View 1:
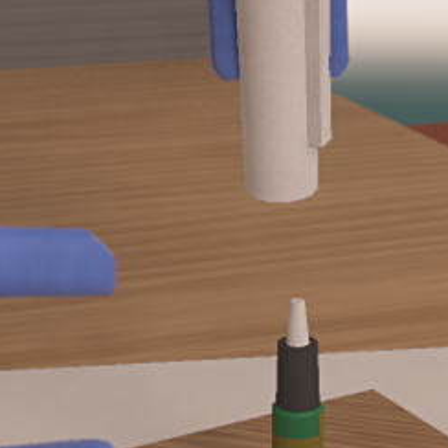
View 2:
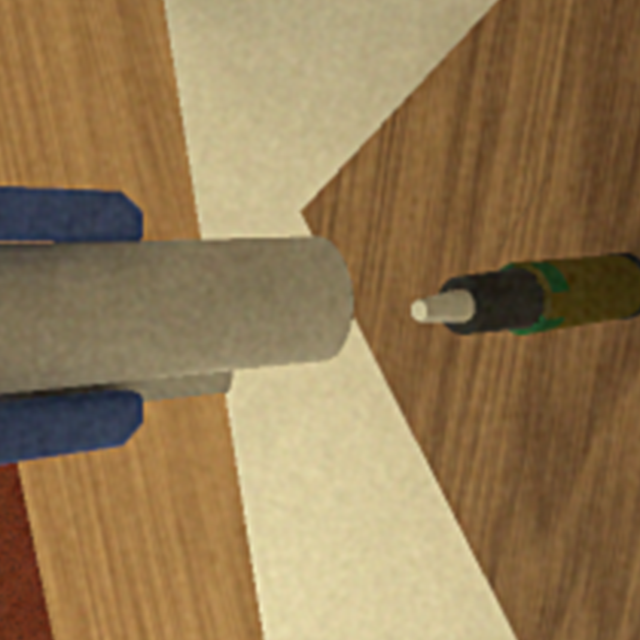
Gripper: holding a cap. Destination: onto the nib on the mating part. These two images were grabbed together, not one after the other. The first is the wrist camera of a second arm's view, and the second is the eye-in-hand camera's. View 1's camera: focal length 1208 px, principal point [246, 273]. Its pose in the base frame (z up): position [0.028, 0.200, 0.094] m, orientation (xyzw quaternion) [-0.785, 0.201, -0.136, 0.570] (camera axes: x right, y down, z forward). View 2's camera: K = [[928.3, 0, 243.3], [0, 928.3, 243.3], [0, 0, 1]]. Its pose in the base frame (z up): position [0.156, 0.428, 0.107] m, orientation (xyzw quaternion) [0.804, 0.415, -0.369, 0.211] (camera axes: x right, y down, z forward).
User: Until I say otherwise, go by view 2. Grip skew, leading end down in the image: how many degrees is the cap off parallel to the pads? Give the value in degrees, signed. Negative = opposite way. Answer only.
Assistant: -1
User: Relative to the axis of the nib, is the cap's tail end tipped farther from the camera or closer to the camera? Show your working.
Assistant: Leading end at [319, 298]
20 mm back along its center line: [125, 310]
If it were straight, that would be at [148, 315]
The difference has a component of 25.8 px farther from the camera
At about 6.41 px/mm, that's 25.8 / 6.41 = 4.0 mm
Its tail end leans asin(4.0 / 20) = 12° that way, so its leading end points closer to the camera
=> Farther
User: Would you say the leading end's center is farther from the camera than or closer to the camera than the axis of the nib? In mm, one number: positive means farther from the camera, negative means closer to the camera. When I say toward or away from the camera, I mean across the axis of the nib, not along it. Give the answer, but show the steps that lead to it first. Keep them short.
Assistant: View 2: leading end at [319, 298], nib at [419, 310]
View 1: leading end at [281, 187], nib at [297, 300]
Let g be the gap along the axis, d the offset away from view 2's camera, and s the offset downward in view 2
s ≈ -2.4 mm
In view 2 it looks 9.3 mm out along the axis: 0.64 g + 0.77 d + 0.01 s = 9.3
In view 1 it looks 18.9 mm out along the axis: 0.94 g - 0.34 d + 0.02 s = 18.9
Solving: g = 18.9 mm, d = -3.6 mm
=> -3.6
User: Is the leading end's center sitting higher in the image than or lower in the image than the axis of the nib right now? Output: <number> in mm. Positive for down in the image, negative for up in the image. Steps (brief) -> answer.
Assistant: Leading end at [319, 298], nib at [419, 310]
Gap along the axis ≈ 18.8 mm
Pushed straight on, it lands at [442, 286]
Its miss has a component of 21.4 px up in the image
Scale that way ≈ 8.99 px/mm
Offset = 21.4 / 8.99 = 2.4 mm
=> -2.4
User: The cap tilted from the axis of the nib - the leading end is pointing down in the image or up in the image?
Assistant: Down
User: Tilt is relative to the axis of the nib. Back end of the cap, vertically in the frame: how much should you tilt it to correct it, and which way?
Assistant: 2°, down
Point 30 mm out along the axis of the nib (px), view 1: [297, 125]
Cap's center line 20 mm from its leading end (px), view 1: [277, 74]
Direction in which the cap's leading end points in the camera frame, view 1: [0.05, 0.87, 0.50]
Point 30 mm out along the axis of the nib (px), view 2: [208, 336]
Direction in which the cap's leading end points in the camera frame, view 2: [0.88, -0.03, 0.47]
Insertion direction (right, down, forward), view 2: [0.77, -0.03, 0.64]
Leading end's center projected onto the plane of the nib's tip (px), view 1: [282, 293]
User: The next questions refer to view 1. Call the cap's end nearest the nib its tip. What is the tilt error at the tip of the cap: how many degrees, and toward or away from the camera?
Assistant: 12° away from the camera
